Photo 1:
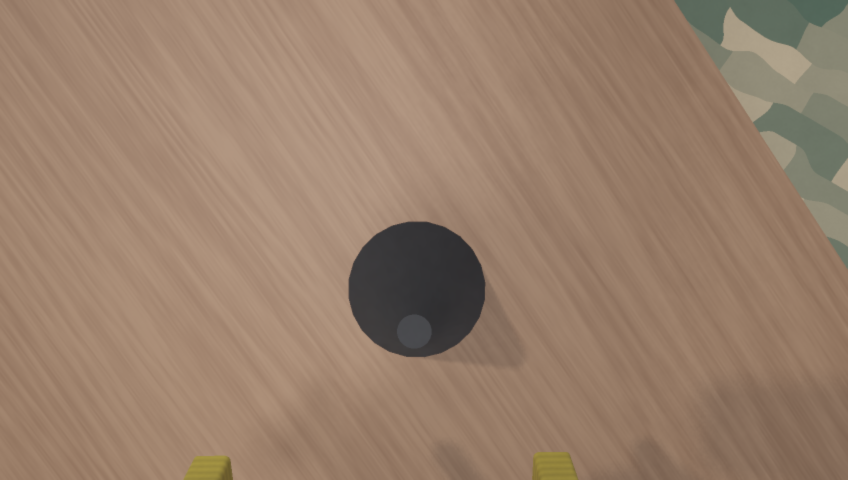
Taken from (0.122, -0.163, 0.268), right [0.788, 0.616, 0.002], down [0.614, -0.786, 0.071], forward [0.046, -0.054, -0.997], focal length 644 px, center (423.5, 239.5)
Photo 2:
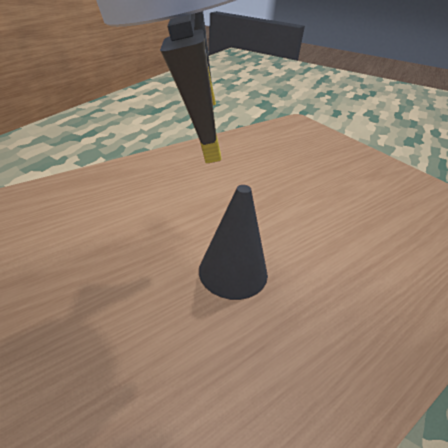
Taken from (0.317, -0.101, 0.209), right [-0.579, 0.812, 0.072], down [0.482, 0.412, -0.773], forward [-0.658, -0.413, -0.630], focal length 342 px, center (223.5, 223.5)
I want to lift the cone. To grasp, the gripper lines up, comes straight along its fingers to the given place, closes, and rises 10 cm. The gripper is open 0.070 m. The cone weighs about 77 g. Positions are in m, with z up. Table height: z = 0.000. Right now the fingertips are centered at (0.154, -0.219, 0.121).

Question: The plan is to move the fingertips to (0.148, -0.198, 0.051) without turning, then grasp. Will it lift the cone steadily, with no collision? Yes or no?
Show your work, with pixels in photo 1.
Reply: Open fingertips: (313, 324) and (519, 322)
Their height above the table: 0.051 m
Way in: clear.
The fingers overlap it by 0.023 m from their tips.
Width at the pads: 0.026 m
Once gripped, the pads press on it about 15° from head-on.
Weight: about 77 g
Center of mass: (416, 299)
The pads can hold that.
Answer: Yes
